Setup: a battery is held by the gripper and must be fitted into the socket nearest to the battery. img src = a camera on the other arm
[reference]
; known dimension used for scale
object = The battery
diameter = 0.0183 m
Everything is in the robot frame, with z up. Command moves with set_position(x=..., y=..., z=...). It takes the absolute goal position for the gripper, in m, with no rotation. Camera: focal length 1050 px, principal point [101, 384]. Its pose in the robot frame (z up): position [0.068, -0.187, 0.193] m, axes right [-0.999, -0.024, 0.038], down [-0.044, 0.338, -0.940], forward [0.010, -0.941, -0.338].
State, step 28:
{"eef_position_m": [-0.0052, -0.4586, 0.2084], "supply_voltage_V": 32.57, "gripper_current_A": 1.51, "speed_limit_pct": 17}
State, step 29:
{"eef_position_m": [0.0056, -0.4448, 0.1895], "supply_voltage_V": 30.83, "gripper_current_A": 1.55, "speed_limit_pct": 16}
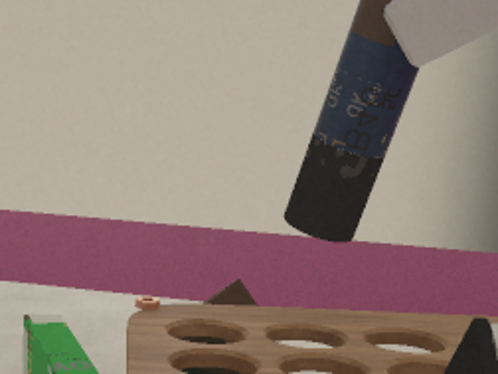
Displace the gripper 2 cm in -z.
set_position(x=0.0056, y=-0.4448, z=0.1695)

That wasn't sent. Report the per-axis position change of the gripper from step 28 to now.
[0.0108, 0.0138, -0.0189]
